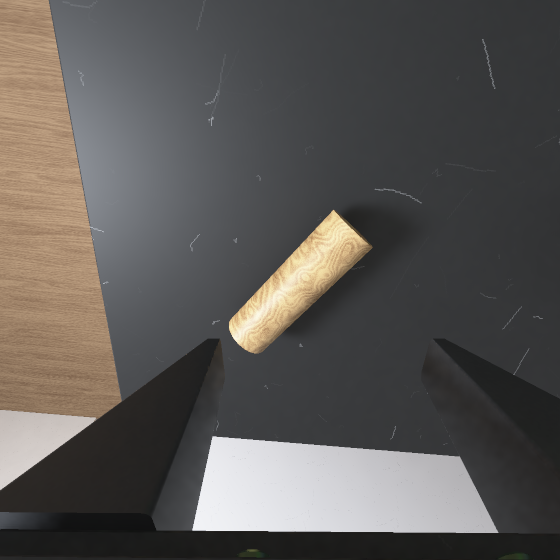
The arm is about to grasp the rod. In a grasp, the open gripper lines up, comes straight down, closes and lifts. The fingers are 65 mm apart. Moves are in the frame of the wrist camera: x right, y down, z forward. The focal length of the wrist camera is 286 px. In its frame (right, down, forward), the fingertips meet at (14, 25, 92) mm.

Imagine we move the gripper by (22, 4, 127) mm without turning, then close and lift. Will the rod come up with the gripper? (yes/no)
no

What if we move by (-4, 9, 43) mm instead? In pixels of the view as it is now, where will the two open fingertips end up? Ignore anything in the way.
(232, 351) and (370, 352)

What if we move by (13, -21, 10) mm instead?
(266, 291) and (449, 291)

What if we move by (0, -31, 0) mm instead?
(222, 262) and (425, 262)
